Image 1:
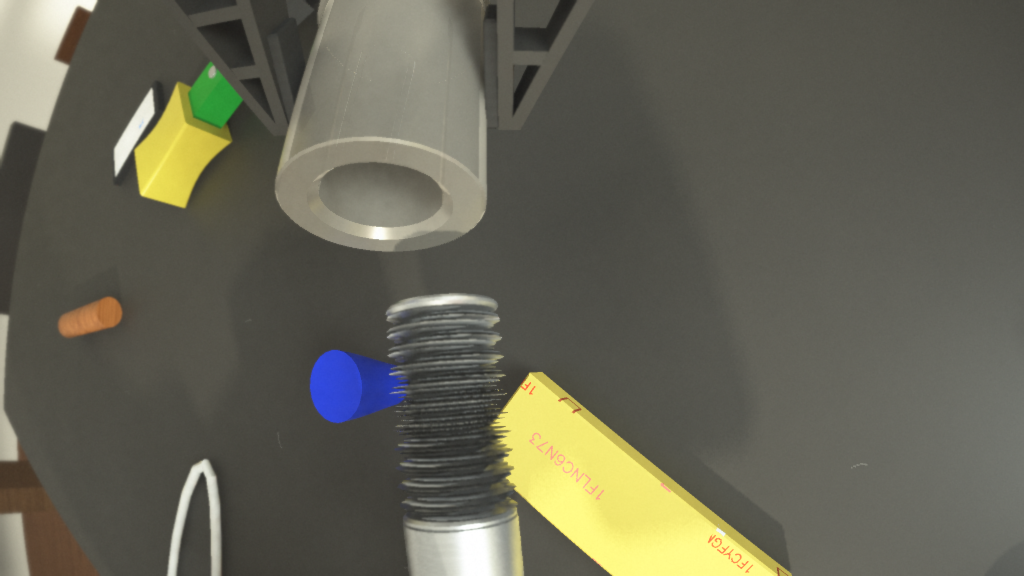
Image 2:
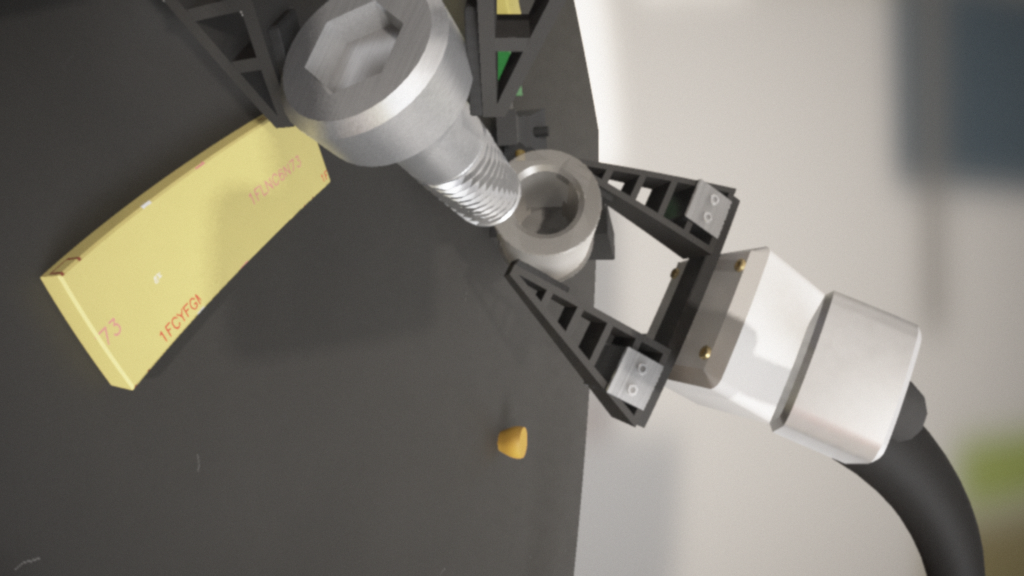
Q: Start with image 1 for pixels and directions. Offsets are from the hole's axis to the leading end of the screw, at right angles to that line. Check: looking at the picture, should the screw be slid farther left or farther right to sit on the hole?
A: Farther left
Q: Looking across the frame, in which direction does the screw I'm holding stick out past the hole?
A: To the right.
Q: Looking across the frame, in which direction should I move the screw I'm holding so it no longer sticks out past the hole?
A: To the left.
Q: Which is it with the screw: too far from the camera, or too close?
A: Too far from the camera, 11 mm.
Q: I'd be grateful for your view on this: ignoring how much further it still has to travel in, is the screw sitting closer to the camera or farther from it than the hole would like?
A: farther
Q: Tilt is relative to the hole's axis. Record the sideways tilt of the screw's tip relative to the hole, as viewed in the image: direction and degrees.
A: Left, 6°
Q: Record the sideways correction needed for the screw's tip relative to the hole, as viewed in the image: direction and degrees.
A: Right, 6°
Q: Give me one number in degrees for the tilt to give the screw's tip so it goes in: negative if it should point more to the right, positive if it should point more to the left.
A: -6°
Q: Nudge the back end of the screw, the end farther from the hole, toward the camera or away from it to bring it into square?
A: Toward the camera
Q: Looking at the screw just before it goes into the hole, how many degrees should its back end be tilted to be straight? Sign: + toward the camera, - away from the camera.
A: +9°
